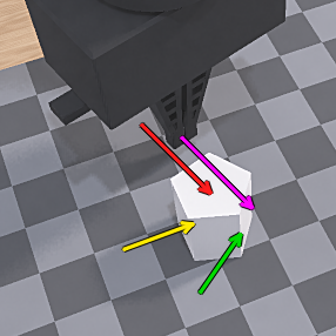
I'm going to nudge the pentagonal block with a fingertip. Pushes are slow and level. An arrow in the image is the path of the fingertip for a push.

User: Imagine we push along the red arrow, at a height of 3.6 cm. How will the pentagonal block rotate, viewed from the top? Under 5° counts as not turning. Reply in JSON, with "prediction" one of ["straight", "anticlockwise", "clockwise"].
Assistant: {"prediction": "straight"}
